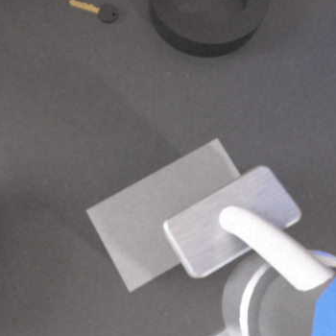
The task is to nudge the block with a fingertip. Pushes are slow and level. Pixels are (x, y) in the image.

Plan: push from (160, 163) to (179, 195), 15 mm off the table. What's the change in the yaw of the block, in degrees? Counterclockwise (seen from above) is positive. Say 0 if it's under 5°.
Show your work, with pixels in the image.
In the image, it goes mostly down.
The center of mass is at (168, 217). Projected to the push's height, it's at (165, 220).
The push's line passes right of the center of mass.
Pushing down, right of the center of mass, turns it clockwise.
Answer: -19
